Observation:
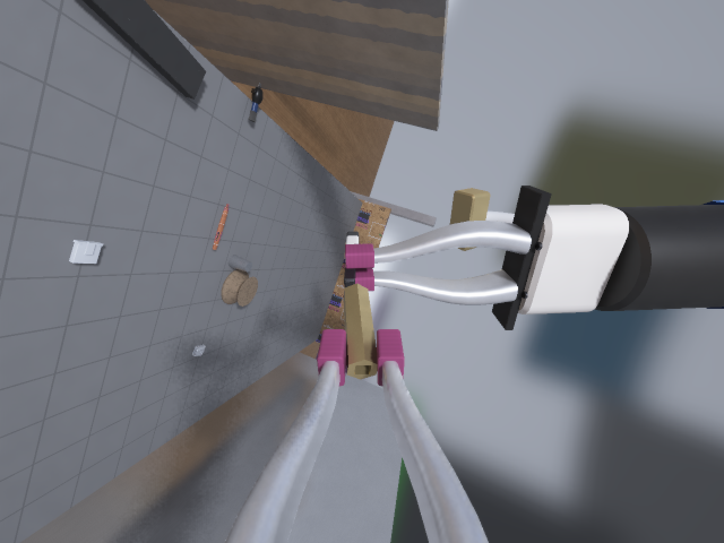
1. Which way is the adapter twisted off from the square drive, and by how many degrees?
Clockwise, 8°
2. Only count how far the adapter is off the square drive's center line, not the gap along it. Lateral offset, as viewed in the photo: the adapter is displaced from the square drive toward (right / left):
Right
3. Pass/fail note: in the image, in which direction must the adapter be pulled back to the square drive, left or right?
Left
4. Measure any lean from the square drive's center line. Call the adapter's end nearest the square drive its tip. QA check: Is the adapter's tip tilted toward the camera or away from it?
The tip is tilted 11° toward the camera.
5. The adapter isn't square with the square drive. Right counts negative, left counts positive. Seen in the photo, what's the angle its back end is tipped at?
-5°
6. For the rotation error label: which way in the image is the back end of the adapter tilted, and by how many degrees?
Right, 5°
